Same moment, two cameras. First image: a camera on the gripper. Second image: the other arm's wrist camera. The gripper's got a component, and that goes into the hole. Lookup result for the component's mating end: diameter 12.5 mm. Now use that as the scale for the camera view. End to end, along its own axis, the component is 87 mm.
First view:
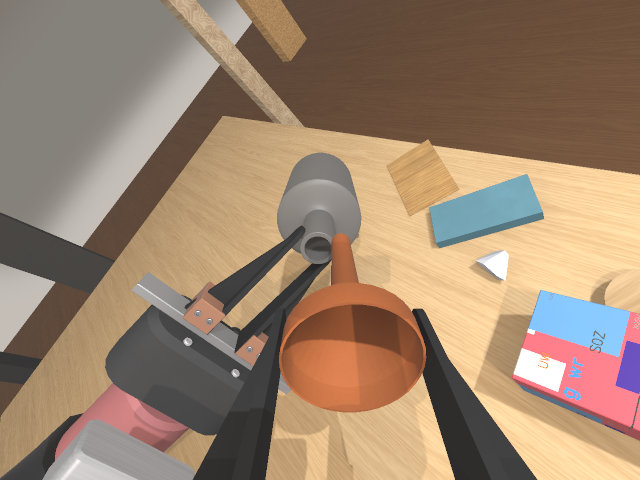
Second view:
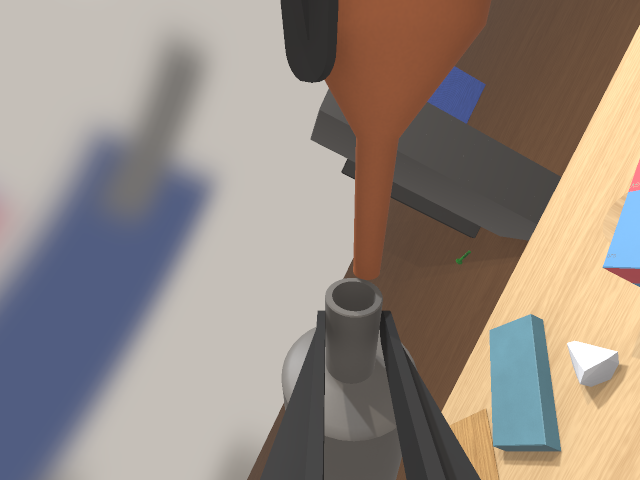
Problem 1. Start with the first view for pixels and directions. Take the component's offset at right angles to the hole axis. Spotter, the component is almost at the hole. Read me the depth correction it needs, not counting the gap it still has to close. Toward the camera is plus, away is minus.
-4 mm

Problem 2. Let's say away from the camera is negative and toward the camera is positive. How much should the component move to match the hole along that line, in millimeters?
-4 mm
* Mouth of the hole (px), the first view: (317,248)
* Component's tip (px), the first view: (340,241)
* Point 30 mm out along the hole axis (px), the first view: (316,277)
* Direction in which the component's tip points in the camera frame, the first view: [-0.01, -0.44, 0.90]
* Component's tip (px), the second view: (366,271)
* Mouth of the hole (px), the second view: (353,295)
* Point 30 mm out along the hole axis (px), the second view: (358,220)
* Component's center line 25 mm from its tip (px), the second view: (371,212)
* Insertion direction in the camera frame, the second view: [0.00, 0.83, 0.56]
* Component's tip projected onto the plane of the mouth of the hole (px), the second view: (366,273)
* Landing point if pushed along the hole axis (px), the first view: (340,241)
